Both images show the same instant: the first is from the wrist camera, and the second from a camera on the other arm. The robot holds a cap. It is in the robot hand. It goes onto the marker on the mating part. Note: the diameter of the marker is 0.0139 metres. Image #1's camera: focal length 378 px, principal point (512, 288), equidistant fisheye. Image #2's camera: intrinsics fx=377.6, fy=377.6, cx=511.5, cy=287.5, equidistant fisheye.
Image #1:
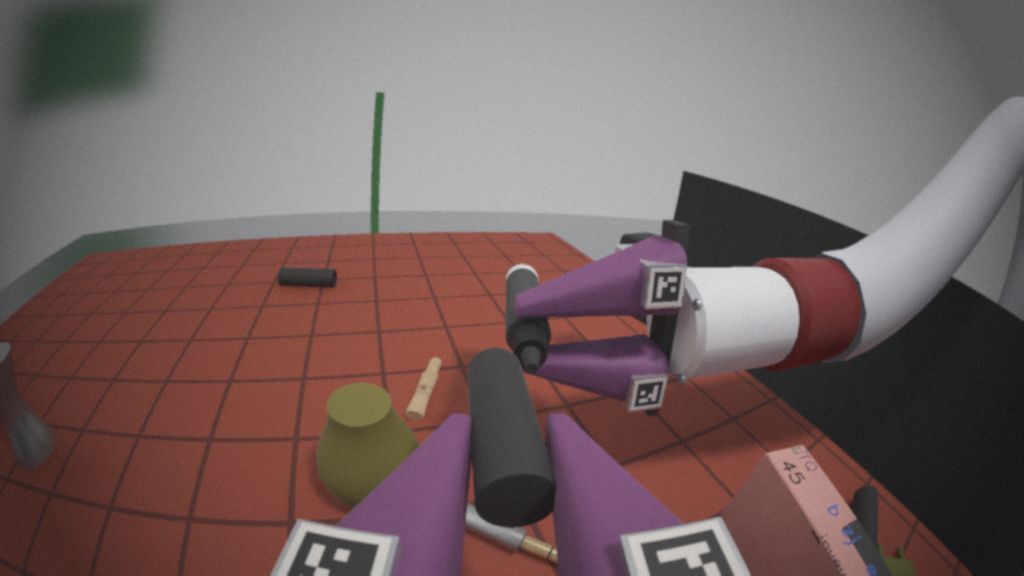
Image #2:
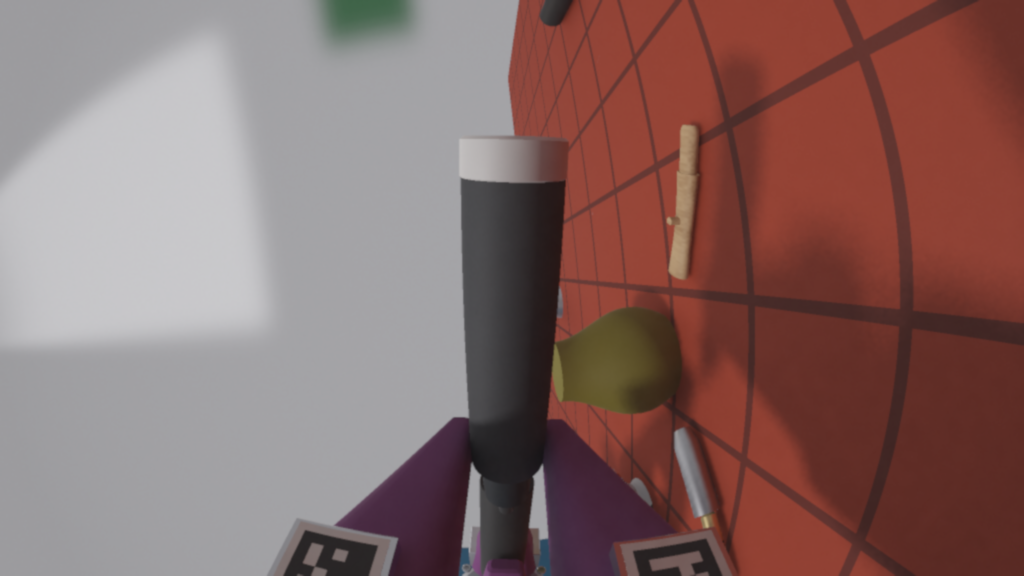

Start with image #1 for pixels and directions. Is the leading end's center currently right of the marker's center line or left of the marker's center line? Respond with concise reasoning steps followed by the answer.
Leading end at (494, 371), marker at (532, 368)
Gap along the axis ≈ 1.4 mm
Pushed straight on, it lands at (494, 369)
Its miss has a component of 37.5 px left
Scale that way ≈ 2.94 px/mm
Offset = 37.5 / 2.94 = 12.8 mm
=> left
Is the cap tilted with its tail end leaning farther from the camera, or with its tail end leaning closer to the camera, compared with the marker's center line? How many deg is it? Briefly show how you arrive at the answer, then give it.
If it were straight, the cap would be seen about 31° from end-on
It's seen about 30° from end-on
Its tail end leans 31 - 30 = 1° closer to the camera, so its leading end points farther from the camera
=> closer, 1 degree
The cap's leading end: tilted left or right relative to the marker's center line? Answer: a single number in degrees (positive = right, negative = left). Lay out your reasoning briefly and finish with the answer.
Leading end at (494, 371)
50 mm back along its center line: (513, 477)
If it were straight, that would be at (488, 482)
The difference has a component of 25.1 px right
At about 4.42 px/mm, that's 25.1 / 4.42 = 5.7 mm
Its tail end leans asin(5.7 / 50) = 7° that way, so its leading end points left
=> -7
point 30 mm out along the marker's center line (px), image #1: (538, 423)
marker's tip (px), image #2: (506, 509)
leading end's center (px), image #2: (507, 480)
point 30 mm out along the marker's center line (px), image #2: (505, 551)
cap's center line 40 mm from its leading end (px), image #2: (503, 546)
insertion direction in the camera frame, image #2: [0.02, -0.92, -0.39]
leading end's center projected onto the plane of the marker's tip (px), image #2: (507, 477)
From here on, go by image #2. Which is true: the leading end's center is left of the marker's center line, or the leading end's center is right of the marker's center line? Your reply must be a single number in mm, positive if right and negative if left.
0.1
